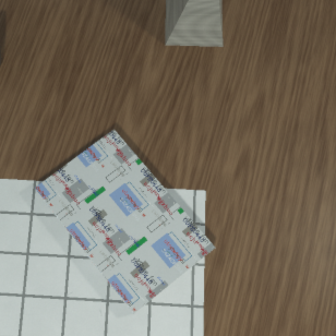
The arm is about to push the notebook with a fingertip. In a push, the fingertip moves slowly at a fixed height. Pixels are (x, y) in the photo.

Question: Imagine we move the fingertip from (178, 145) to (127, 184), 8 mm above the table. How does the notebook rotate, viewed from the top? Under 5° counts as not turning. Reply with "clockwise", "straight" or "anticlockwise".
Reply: anticlockwise
